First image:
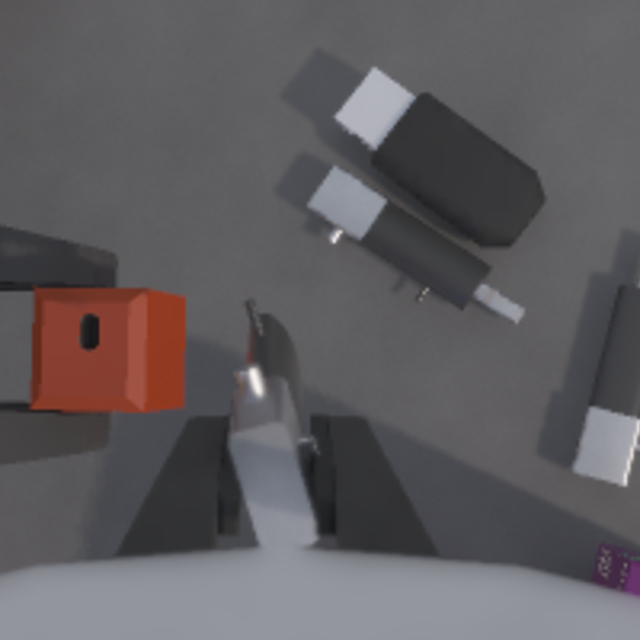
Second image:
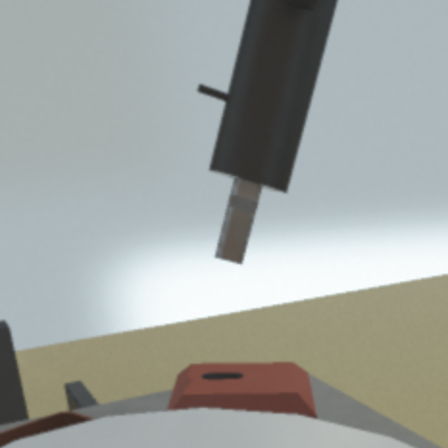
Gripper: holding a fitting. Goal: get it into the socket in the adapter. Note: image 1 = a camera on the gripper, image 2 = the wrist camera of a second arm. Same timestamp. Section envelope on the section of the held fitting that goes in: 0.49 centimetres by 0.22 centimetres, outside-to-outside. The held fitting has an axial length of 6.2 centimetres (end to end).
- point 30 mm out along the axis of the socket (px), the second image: (214, 141)
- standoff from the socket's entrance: 10.3 mm
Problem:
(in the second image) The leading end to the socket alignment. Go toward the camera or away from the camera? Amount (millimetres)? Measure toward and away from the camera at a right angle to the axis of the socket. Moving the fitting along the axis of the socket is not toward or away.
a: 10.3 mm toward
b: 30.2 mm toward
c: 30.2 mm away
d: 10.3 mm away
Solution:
b
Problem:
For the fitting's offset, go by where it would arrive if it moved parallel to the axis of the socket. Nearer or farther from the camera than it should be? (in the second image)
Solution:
farther
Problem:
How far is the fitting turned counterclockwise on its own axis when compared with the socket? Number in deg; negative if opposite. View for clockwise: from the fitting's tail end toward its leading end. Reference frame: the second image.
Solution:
16.2
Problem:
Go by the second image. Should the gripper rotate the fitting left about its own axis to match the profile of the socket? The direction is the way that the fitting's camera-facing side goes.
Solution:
yes
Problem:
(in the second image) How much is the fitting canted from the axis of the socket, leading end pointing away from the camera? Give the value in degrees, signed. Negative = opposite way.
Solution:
-8.2
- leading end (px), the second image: (228, 261)
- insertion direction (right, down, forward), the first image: [0.15, 0.05, 0.99]
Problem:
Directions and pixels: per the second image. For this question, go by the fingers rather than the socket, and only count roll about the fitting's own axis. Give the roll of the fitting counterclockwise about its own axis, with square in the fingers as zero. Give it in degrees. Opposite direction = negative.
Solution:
16.2
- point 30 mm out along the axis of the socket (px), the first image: (28, 327)
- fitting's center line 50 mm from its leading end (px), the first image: (274, 451)
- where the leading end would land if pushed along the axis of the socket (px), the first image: (285, 336)
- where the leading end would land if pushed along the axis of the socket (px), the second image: (230, 322)
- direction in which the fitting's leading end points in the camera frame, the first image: [0.00, -0.23, 0.97]
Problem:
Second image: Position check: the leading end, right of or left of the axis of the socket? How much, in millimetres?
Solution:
right, 1.5 mm
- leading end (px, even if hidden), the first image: (274, 335)
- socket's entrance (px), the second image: (222, 375)
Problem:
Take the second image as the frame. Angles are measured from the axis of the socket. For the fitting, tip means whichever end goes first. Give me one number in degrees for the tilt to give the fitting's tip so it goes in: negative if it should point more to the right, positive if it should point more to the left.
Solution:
-16.1°
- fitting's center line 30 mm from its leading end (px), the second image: (275, 75)
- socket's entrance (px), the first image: (89, 332)
